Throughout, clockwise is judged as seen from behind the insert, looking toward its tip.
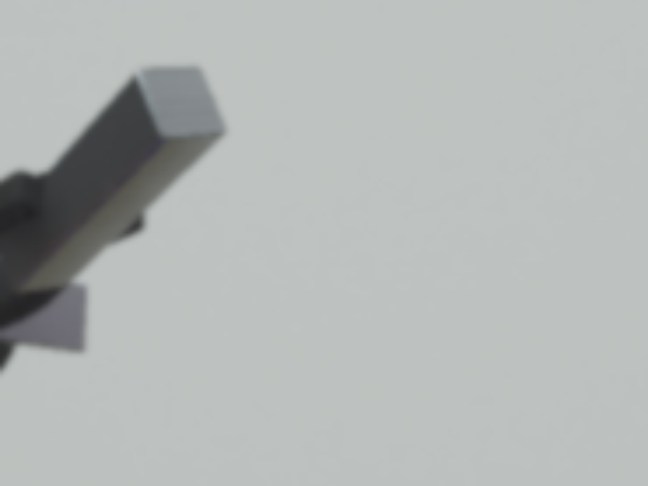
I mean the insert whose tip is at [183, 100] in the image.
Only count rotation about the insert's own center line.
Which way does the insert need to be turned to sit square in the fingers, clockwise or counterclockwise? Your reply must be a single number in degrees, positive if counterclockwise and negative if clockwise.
17
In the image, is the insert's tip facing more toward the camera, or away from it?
Toward
